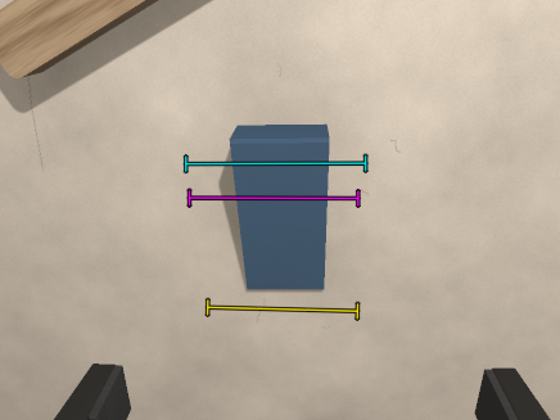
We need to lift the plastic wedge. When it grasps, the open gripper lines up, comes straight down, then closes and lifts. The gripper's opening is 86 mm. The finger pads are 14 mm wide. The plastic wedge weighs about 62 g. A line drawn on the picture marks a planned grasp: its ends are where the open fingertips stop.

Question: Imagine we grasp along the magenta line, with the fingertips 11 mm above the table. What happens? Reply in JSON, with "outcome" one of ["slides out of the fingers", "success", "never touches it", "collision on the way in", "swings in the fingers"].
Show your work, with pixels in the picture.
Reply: Open fingertips: (189, 197) and (358, 198)
Way in: clear.
The fingers overlap it by 11 mm from their tips.
Width at the pads: 44 mm
Once gripped, the pads press on it head-on.
Weight: about 62 g
Center of mass: (282, 196), 0 mm horizontally from the middle of where it's gripped
The pads can hold that.
Answer: {"outcome": "success"}
